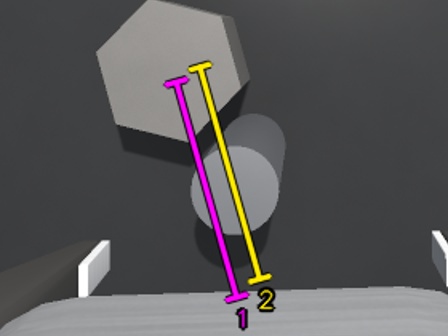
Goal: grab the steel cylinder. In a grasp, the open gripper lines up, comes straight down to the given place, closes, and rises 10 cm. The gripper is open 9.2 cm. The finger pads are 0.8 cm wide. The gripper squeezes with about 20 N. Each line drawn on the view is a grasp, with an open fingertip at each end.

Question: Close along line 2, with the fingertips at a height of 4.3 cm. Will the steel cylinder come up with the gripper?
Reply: Yes
